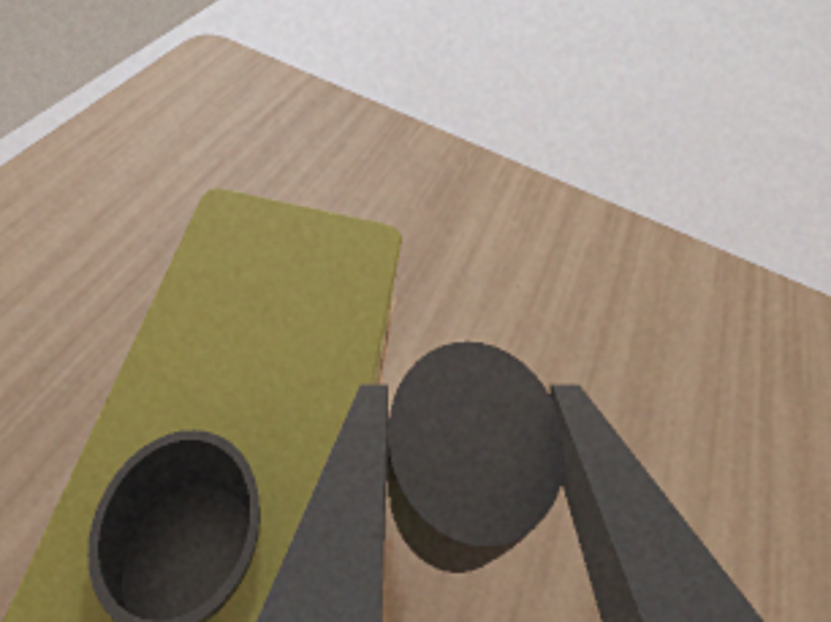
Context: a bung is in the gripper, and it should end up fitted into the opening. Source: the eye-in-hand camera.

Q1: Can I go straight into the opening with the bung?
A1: No. Shift the bung 47.1 mm to the left and 2.8 mm toward the bottom of the picture. Then slide it straight in.
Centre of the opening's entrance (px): (176, 522)
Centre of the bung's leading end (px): (452, 489)
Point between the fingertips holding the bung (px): (468, 410)
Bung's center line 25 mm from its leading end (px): (475, 436)
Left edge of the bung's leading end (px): (388, 487)
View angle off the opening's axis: 16°
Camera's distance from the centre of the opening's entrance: 16.1 cm
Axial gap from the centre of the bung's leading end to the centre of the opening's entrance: 11.9 mm
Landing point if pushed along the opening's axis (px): (444, 510)
